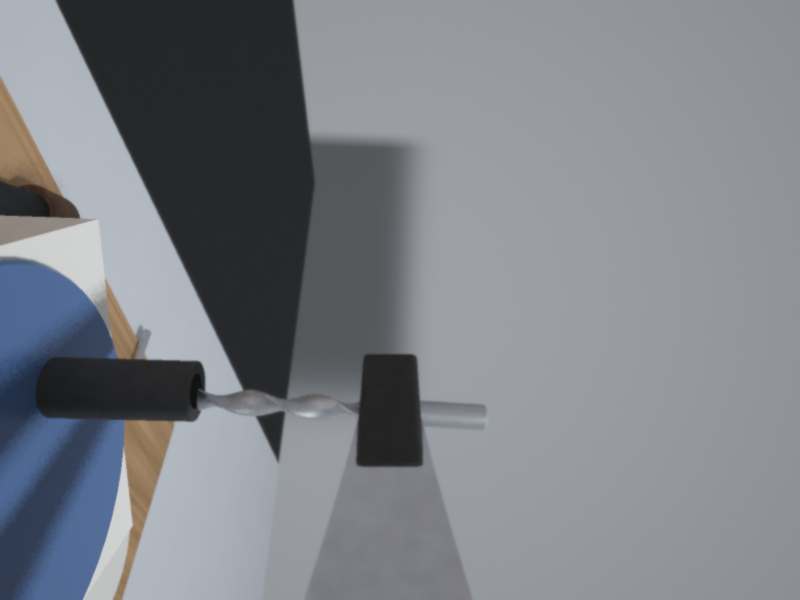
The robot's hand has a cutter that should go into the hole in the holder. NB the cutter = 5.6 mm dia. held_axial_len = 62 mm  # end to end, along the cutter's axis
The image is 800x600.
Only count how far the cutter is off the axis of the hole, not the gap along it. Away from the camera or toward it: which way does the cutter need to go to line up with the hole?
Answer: toward

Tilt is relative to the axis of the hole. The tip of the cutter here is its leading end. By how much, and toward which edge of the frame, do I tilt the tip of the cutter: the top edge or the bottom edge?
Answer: 2° toward the bottom edge

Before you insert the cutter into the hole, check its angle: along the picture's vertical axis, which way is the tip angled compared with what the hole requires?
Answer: Up

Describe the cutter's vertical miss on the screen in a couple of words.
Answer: Too far down

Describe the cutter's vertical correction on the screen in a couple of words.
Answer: Move it up

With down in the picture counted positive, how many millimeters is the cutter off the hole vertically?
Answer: 1.8 mm

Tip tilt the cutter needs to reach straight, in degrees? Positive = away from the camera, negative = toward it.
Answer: +2°

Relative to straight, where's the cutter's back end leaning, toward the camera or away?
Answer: It's leaning away from the camera.

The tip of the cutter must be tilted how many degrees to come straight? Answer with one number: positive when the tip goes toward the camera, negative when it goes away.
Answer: -2°
